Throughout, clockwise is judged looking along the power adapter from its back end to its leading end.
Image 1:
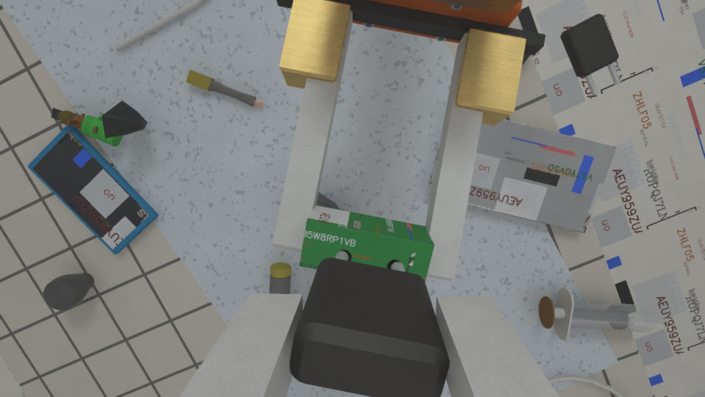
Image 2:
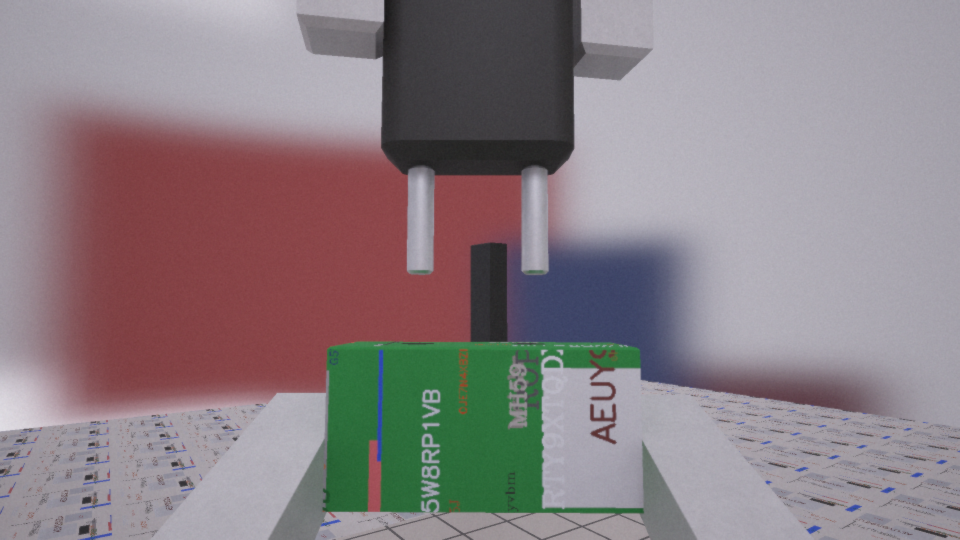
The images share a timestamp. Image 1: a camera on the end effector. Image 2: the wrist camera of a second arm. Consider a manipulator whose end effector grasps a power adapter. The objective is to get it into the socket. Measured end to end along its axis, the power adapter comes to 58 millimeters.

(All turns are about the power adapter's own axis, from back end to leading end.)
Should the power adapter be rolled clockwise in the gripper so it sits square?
No

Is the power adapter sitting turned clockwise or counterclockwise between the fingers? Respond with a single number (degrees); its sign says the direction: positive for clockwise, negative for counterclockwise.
11
